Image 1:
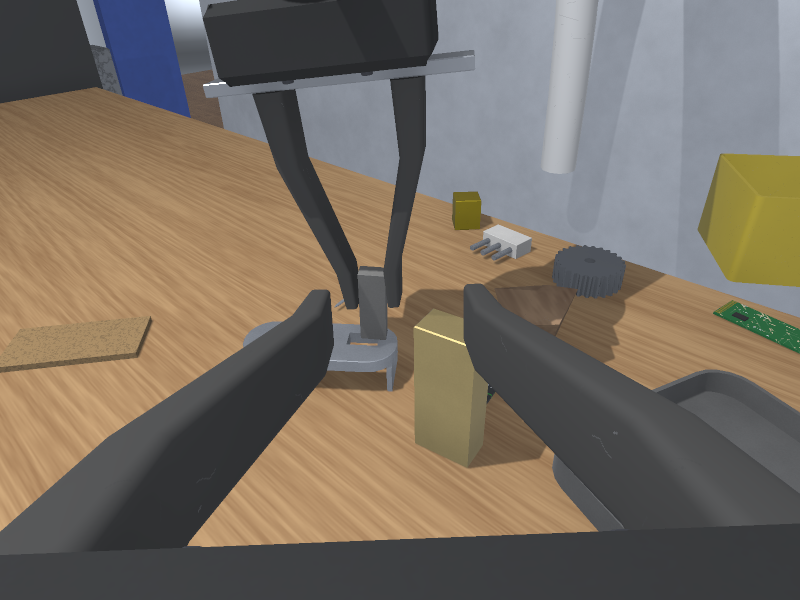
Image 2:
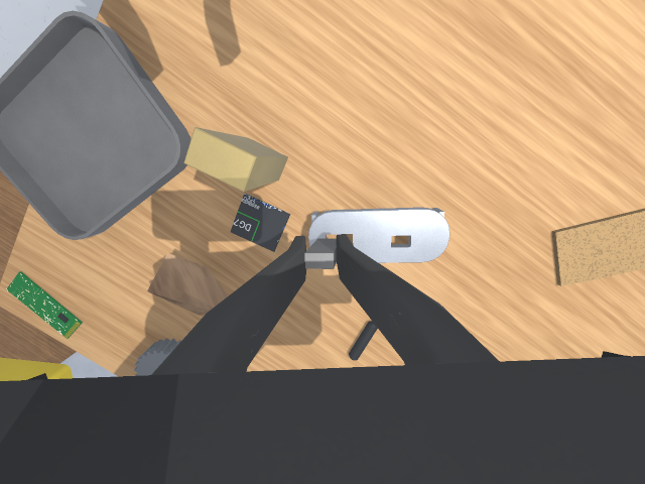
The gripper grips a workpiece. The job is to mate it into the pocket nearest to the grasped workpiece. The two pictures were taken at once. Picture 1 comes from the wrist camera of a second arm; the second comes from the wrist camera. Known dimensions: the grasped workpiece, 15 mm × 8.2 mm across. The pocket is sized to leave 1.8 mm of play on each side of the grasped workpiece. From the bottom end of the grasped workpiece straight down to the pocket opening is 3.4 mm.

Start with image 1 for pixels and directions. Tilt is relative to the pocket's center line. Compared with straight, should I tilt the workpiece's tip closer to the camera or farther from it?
Closer to the camera.
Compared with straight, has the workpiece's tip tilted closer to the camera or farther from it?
Farther from the camera.
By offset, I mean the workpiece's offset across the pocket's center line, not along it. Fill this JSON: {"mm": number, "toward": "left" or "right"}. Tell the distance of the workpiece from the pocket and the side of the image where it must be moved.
{"mm": 6.8, "toward": "left"}
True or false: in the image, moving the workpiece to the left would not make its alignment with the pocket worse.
True
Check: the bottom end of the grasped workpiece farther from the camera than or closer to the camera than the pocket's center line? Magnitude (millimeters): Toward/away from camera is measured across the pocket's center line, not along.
Closer, 1.0 mm
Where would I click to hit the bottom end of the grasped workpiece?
(374, 334)
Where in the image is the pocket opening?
(363, 339)
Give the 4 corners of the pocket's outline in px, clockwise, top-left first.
(349, 332), (379, 333), (377, 345), (346, 344)
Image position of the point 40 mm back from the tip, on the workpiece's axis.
(372, 281)
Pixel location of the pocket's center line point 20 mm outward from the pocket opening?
(361, 311)
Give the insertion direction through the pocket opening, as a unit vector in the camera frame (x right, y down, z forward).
[0.02, 0.84, 0.54]
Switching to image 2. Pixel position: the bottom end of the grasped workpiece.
(328, 244)
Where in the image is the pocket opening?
(339, 242)
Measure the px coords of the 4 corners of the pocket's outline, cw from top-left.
(325, 234), (352, 234), (353, 250), (326, 251)
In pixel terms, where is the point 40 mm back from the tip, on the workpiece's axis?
(321, 257)
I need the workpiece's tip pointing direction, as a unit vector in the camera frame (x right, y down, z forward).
[0.13, -0.17, 0.98]
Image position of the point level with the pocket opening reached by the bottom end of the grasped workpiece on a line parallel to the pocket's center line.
(329, 243)
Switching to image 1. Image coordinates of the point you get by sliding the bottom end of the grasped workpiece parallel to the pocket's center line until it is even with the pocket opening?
(374, 339)
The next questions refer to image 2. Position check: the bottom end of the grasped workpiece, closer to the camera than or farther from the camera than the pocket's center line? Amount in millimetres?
Farther, 1.5 mm
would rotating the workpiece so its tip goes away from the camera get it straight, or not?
no
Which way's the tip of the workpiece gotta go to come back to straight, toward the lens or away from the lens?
Toward
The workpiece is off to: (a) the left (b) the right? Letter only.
a
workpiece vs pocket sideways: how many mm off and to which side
6.8 mm, left
